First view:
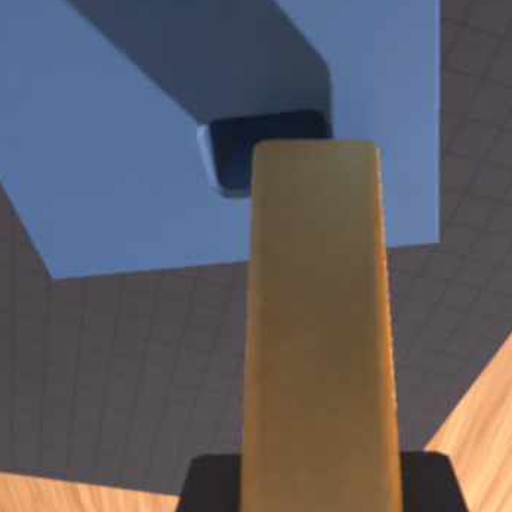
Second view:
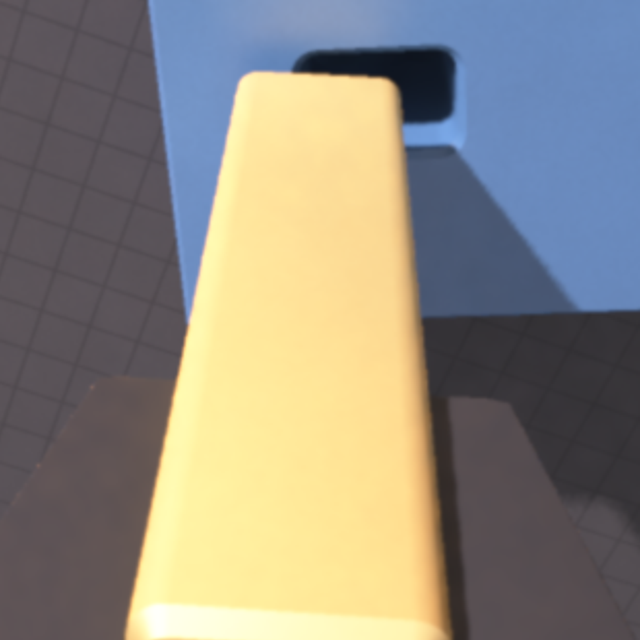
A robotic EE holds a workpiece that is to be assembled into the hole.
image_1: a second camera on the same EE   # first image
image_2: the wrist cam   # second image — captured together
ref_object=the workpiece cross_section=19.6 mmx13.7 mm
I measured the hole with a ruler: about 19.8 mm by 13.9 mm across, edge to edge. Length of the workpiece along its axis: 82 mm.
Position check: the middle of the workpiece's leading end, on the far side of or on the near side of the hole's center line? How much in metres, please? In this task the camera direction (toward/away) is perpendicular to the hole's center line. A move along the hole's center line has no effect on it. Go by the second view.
far side, 0.0002 m
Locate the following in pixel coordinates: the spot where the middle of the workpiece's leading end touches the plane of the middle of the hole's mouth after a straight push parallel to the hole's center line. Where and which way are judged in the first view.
(315, 152)
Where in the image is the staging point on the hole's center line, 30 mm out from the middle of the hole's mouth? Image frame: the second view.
(386, 228)
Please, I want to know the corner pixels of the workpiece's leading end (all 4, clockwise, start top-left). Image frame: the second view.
(248, 76), (390, 84), (384, 167), (246, 159)
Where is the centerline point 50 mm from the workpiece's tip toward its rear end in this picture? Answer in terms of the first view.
(320, 429)
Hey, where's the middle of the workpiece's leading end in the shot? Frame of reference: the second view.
(317, 122)
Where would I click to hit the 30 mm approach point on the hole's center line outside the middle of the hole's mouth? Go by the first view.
(265, 294)
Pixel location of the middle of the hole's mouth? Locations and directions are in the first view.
(269, 156)
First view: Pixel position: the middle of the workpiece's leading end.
(315, 171)
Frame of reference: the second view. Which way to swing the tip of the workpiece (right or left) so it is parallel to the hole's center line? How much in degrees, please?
0°
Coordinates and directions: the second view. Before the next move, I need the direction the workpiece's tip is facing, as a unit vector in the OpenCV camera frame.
[0.04, -0.38, 0.92]
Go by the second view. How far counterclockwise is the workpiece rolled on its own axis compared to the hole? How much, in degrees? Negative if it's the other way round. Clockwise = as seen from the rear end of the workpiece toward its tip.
-6
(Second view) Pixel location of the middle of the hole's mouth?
(379, 105)
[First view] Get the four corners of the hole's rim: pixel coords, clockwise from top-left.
(199, 125), (324, 112), (333, 184), (218, 195)
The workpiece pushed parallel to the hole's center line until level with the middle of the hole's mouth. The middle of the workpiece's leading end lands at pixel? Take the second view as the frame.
(318, 106)
